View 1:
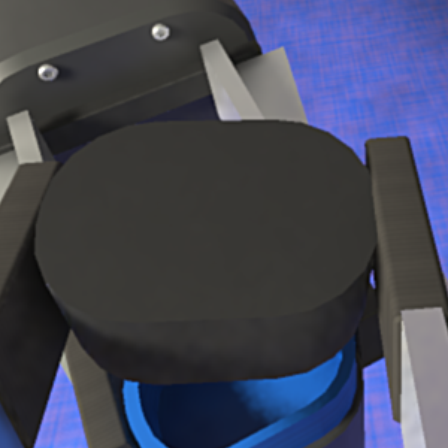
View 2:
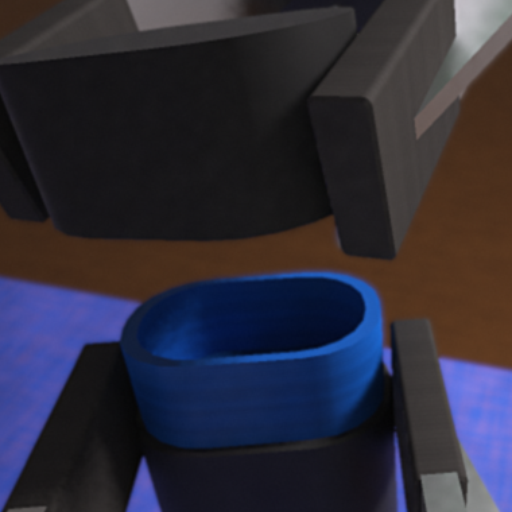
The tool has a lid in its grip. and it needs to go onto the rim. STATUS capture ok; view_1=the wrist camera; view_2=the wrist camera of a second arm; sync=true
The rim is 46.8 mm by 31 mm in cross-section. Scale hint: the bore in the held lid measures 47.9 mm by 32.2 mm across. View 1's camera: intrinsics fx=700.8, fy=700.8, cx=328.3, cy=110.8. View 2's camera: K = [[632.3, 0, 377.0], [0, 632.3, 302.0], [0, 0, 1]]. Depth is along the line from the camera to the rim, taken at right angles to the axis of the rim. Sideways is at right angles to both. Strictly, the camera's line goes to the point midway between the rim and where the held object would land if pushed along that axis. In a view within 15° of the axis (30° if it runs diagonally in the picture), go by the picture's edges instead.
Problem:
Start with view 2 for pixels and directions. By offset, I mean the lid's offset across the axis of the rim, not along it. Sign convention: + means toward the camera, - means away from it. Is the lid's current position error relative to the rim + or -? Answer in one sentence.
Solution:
The error is +.
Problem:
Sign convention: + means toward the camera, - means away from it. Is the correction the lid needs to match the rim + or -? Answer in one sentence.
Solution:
The correction is -.
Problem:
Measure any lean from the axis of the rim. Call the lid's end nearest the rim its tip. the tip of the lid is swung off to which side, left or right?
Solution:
right
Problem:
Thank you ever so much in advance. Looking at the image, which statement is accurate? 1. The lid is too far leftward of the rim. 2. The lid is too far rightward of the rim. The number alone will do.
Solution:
1
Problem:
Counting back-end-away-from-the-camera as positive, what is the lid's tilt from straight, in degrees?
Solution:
3 degrees
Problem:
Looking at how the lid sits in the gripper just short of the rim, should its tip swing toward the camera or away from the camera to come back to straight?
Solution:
Its tip should swing 3° away from the camera.
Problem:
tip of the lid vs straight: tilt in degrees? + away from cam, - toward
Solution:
-3°
